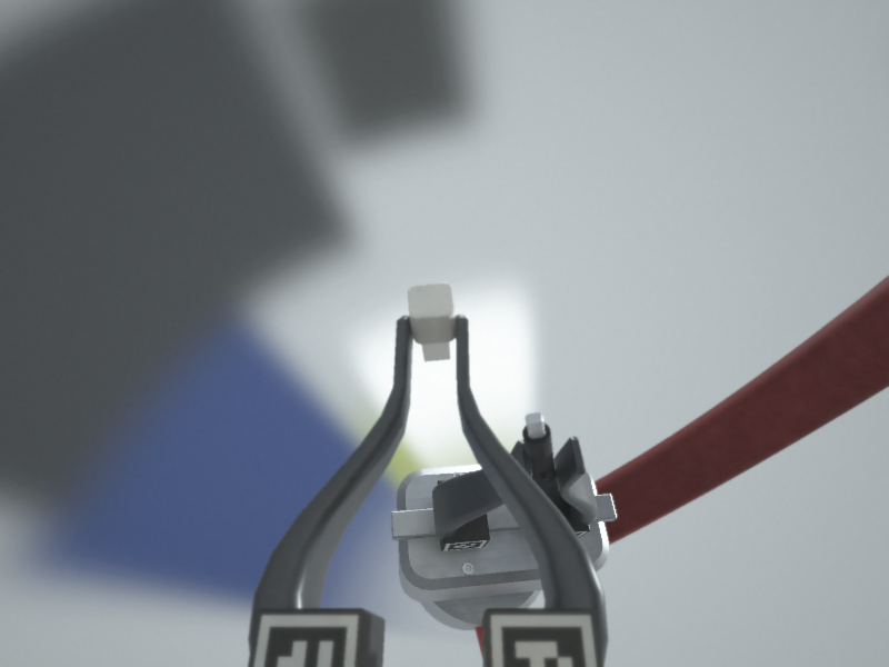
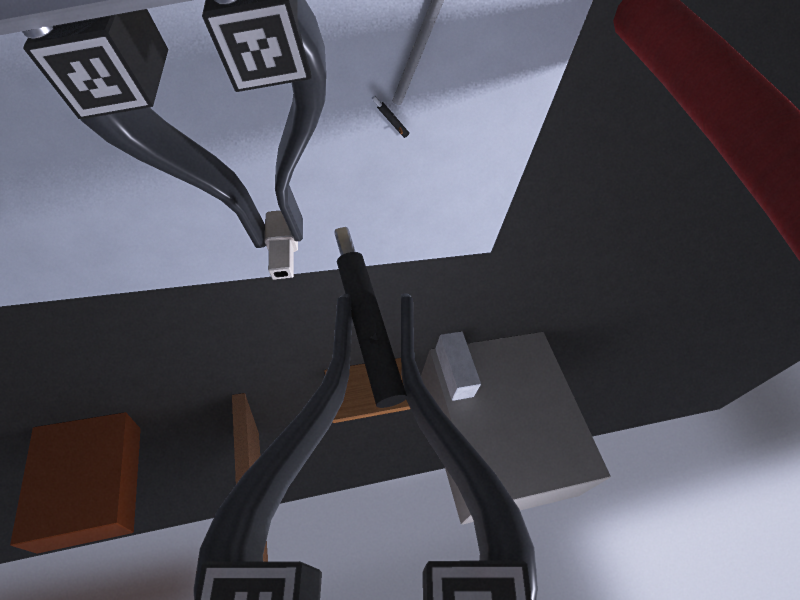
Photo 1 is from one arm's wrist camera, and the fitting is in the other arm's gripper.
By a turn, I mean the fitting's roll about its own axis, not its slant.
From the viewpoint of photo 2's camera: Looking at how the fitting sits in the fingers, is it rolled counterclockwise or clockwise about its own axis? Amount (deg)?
0°
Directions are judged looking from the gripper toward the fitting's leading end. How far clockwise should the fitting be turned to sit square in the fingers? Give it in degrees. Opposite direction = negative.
0
